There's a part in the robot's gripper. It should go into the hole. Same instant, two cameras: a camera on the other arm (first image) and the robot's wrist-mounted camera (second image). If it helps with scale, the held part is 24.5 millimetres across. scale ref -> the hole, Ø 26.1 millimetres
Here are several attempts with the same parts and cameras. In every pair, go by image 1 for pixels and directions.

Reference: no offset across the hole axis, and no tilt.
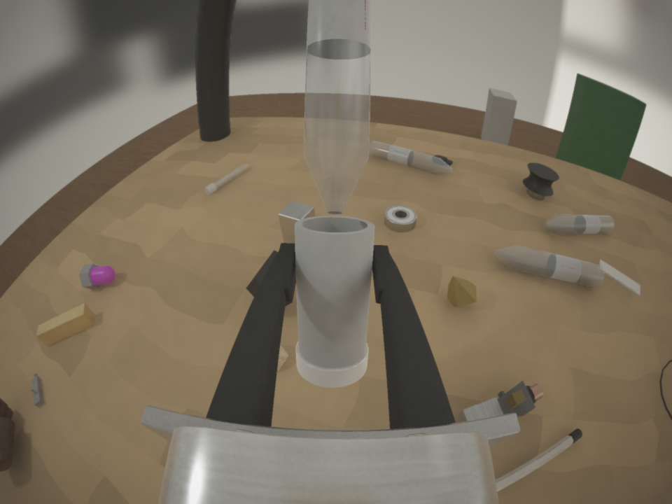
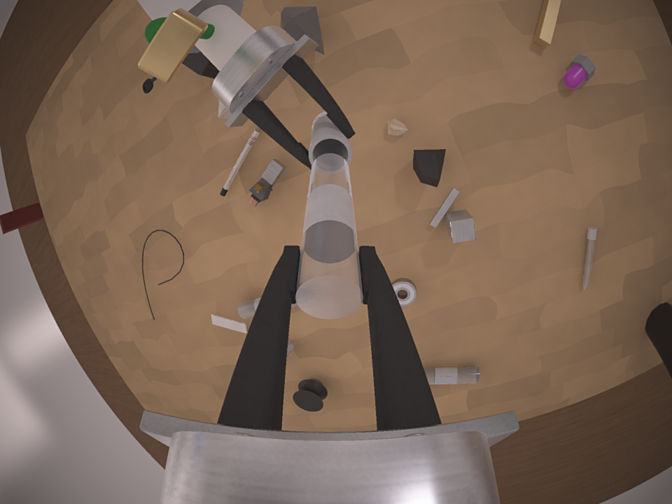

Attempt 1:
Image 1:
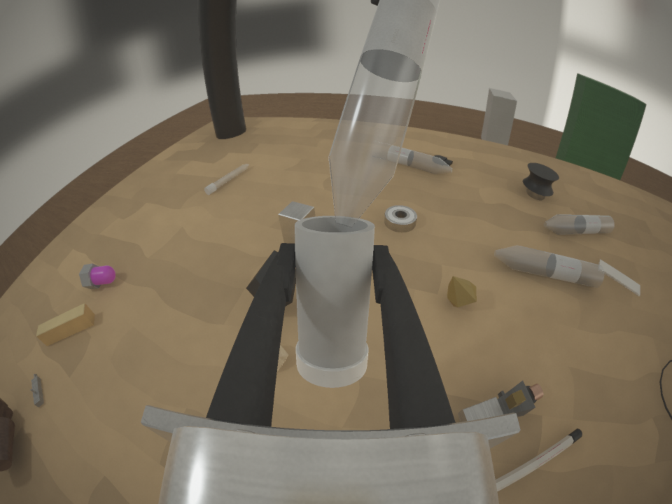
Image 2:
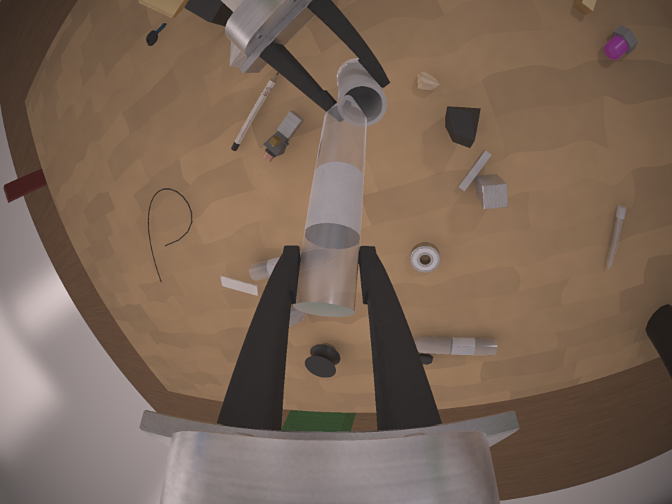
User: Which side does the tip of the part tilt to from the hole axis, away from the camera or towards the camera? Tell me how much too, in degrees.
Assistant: 10° towards
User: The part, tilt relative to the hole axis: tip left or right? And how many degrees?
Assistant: 15° left
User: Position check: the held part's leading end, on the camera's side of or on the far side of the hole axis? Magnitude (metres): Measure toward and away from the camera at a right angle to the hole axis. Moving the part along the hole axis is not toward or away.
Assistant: 0.0097 m to the camera's side
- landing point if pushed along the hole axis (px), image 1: [343, 230]

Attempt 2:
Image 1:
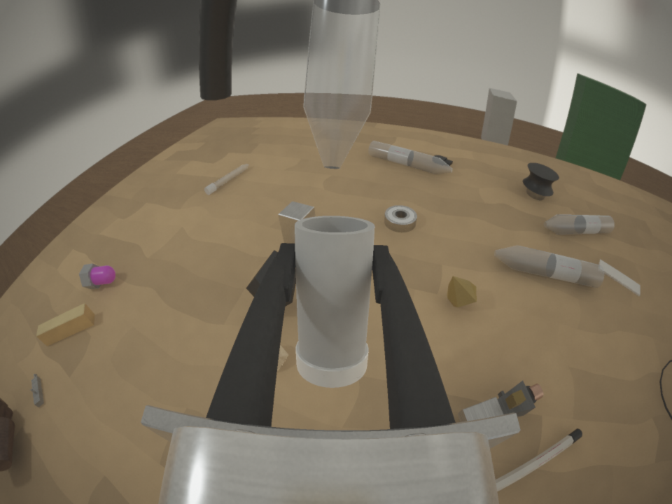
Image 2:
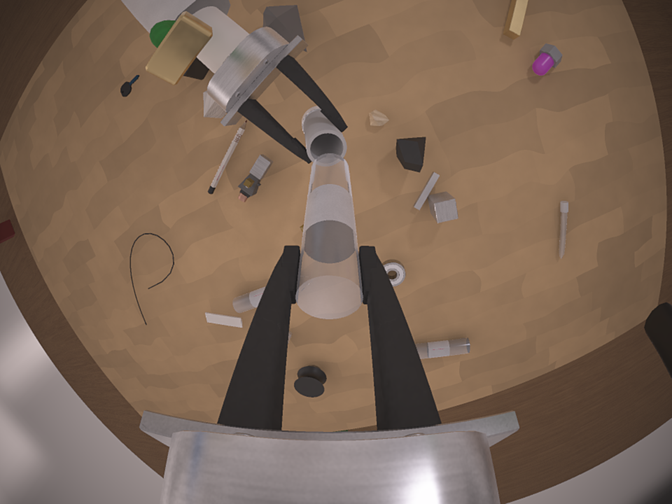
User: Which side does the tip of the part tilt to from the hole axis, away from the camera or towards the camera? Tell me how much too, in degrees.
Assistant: 6° away
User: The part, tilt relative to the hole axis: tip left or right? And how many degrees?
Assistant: 4° left
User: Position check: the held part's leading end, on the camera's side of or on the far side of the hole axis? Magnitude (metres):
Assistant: 0.0014 m to the camera's side
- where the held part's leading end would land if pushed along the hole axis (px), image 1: [330, 224]

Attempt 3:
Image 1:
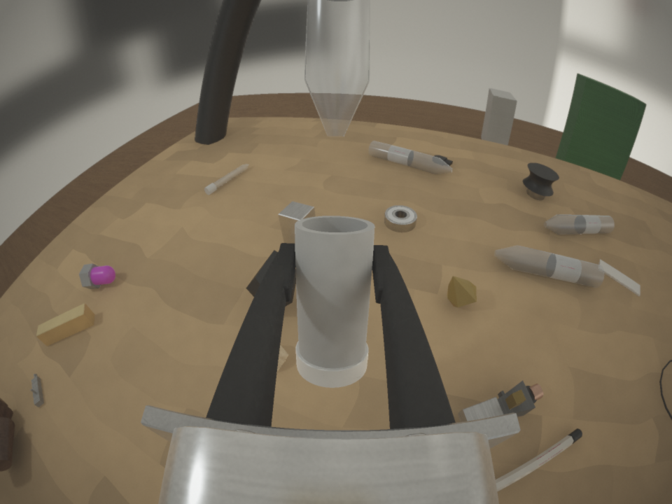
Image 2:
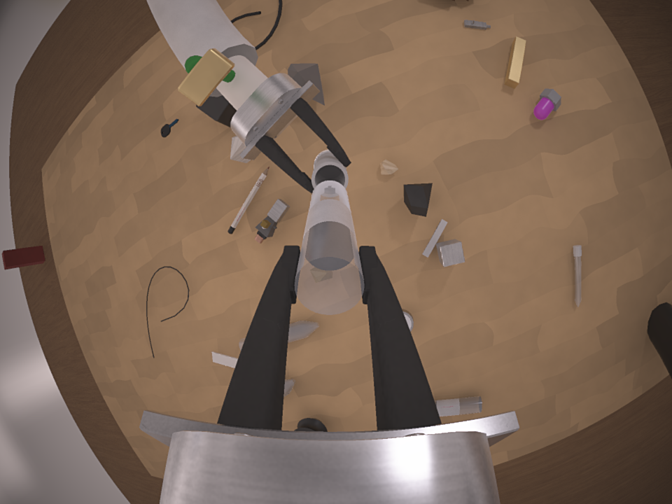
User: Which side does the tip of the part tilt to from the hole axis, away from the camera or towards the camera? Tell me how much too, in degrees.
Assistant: 0°
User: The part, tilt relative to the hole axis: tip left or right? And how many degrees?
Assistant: 0°
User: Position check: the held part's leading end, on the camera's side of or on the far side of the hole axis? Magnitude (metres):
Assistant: 0.0004 m to the camera's side
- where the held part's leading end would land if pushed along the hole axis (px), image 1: [333, 224]

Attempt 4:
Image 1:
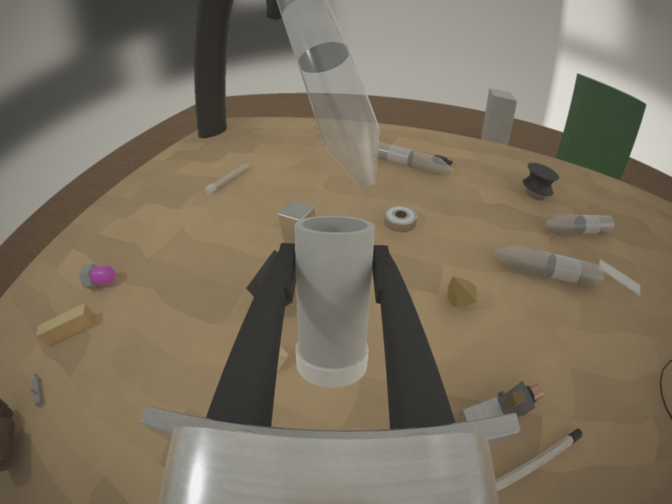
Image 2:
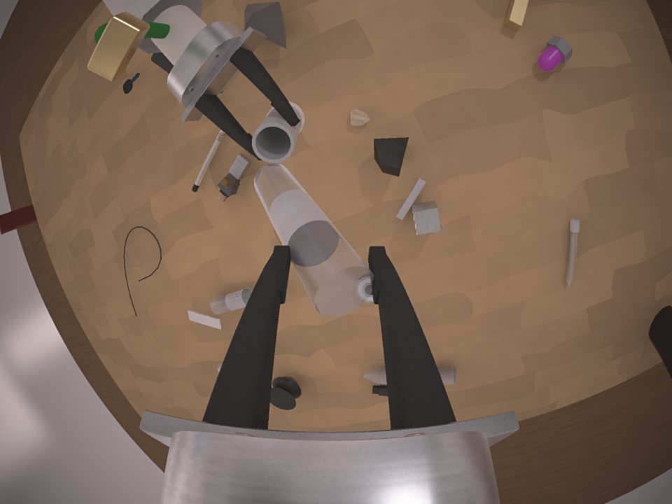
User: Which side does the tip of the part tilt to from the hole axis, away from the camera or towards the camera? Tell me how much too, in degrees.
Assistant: 15° towards
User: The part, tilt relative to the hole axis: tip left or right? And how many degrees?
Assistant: 19° right
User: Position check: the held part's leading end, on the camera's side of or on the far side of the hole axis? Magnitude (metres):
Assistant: 0.0080 m to the far side
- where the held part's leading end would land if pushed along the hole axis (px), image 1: [366, 220]

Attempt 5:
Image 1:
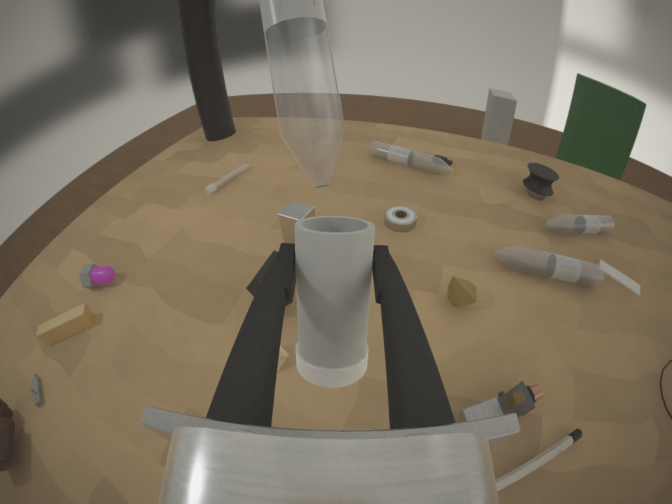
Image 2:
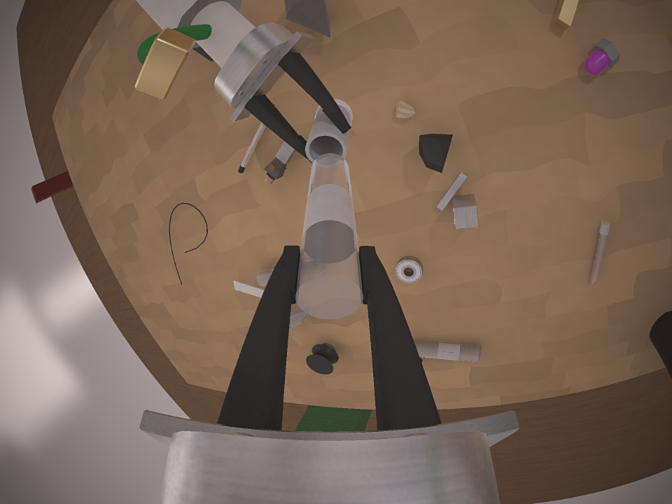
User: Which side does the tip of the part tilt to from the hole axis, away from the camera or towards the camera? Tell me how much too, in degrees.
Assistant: 1° away
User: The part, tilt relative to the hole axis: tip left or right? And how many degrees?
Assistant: 10° right
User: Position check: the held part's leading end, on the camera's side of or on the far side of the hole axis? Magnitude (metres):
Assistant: 0.0020 m to the far side
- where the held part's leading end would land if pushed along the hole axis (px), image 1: [321, 222]
